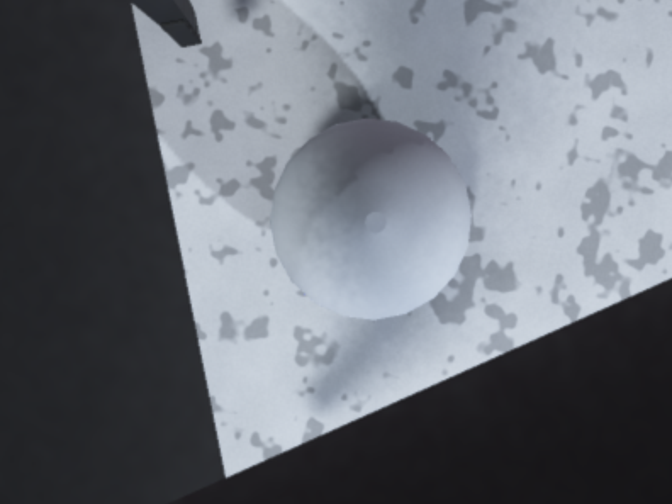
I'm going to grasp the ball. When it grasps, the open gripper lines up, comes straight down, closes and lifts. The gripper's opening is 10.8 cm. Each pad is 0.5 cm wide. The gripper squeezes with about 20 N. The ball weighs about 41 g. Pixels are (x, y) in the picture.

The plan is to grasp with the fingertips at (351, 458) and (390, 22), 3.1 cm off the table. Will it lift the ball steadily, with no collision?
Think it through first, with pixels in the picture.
Way in: clear.
The fingers overlap it by 2.0 cm from their tips.
Width at the pads: 4.8 cm
Once gripped, the pads press on it about 10° from head-on.
Weight: about 41 g
Center of mass: (370, 218), 0.0 cm horizontally from the middle of where it's gripped
The pads can hold that.
Answer: Yes.
